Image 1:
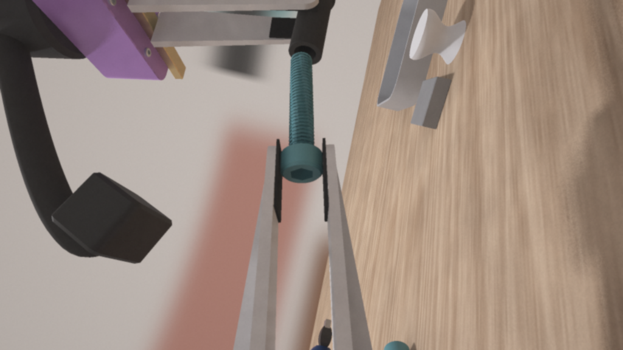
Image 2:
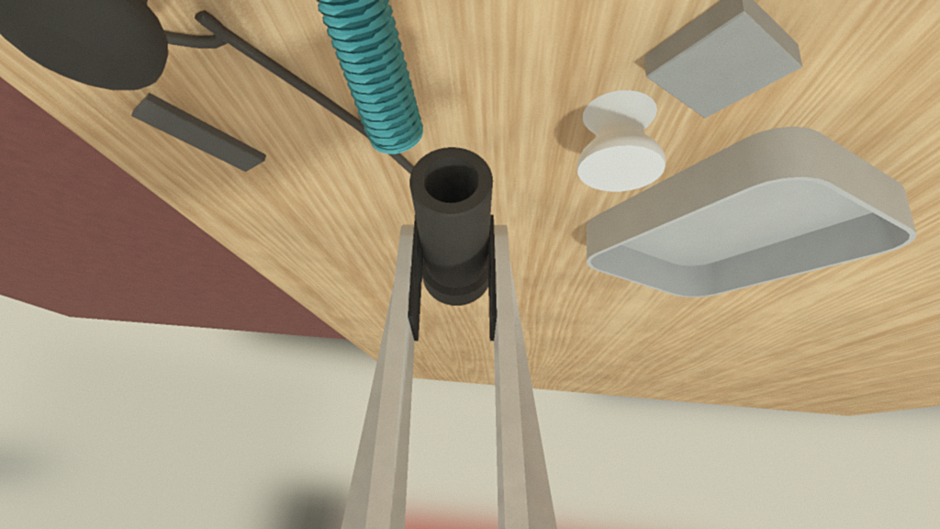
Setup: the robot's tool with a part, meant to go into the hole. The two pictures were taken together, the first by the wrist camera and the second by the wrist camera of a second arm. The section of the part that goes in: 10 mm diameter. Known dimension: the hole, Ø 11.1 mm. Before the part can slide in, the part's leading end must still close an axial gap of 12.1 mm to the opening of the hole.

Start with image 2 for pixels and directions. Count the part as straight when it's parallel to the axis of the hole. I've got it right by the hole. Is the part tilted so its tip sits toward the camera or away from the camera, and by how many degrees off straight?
Tip toward the camera, 12°
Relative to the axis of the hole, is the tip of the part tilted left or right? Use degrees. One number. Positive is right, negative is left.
6
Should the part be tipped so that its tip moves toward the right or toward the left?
Its tip should move toward the left.
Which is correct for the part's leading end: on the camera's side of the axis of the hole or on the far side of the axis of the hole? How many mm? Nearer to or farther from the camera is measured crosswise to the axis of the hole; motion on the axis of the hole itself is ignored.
2 mm to the far side
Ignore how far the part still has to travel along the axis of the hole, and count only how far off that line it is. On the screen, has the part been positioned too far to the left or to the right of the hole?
It has been positioned too far to the left.
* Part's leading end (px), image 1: (301, 60)
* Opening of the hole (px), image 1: (305, 54)
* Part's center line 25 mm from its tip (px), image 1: (301, 102)
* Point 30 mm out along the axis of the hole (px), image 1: (294, 105)
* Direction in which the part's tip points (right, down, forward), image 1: [-0.02, -0.87, 0.50]
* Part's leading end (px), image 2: (397, 136)
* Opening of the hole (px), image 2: (451, 179)
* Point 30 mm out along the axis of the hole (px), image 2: (443, 57)
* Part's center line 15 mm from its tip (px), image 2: (371, 58)
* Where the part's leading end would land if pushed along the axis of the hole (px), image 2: (405, 176)
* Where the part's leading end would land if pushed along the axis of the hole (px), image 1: (305, 40)
